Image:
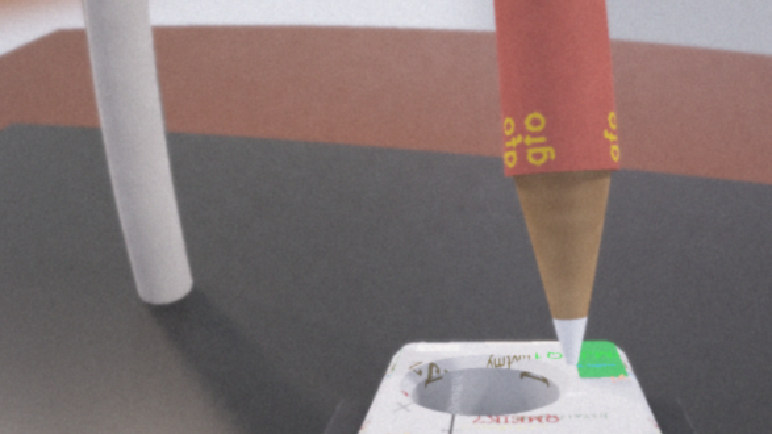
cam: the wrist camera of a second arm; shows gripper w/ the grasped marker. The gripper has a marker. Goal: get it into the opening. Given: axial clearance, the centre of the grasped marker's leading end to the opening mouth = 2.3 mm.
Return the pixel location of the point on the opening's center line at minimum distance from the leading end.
(485, 368)

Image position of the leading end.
(571, 363)

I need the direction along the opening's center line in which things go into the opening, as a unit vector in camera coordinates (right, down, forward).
[0.03, 0.99, 0.14]

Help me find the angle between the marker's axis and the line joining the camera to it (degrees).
77°

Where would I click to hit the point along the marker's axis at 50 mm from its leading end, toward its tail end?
(553, 50)

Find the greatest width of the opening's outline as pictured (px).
150 px

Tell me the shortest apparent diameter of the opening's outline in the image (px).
53 px

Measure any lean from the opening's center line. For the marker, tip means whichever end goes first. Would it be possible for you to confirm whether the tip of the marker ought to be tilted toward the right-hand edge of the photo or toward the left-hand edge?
It ought to be tilted toward the left-hand edge.

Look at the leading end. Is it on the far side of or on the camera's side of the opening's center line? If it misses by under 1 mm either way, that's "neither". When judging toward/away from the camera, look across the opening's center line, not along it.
Far side

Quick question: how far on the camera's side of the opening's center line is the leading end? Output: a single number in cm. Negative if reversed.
-0.21

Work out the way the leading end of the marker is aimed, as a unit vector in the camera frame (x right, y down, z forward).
[0.06, 1.00, 0.02]

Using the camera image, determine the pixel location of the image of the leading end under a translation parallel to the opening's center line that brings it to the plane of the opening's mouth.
(571, 377)

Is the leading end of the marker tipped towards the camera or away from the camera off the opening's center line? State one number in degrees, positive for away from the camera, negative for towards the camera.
-7

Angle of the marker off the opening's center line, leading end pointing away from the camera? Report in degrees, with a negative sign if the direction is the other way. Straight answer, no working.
-7

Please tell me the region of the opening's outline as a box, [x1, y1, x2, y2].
[410, 357, 560, 411]

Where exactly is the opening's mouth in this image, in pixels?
(485, 382)

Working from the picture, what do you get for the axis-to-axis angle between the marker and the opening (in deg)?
7°
